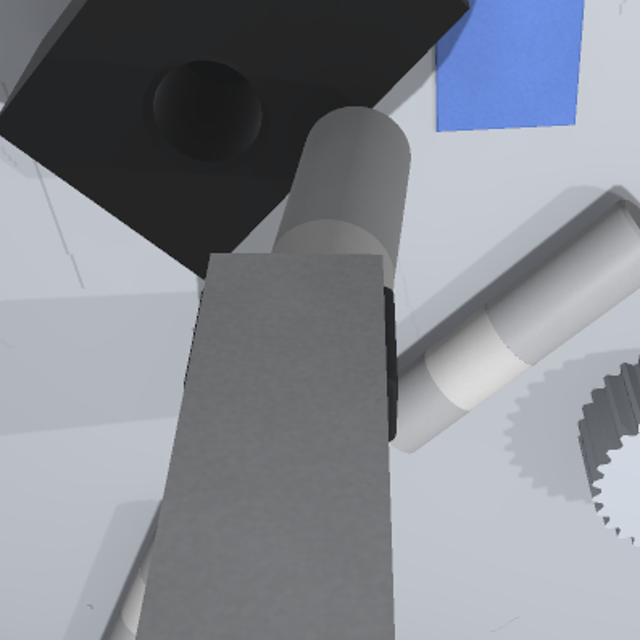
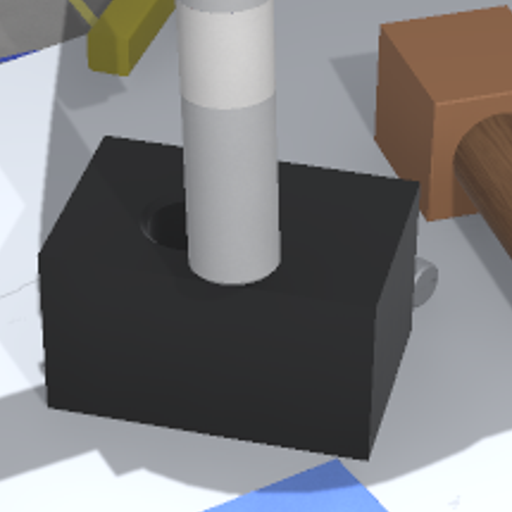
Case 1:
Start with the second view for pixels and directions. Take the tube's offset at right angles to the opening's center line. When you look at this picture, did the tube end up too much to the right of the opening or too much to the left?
right

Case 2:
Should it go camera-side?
No.

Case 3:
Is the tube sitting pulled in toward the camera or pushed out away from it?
Pulled in toward the camera, 26.0 mm.

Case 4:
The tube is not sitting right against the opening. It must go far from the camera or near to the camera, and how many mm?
Far from the camera, by 26.0 mm.

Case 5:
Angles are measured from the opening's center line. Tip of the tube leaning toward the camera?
Yes

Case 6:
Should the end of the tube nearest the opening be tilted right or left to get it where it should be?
left

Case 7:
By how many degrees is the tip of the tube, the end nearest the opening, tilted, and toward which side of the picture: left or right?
2° to the right
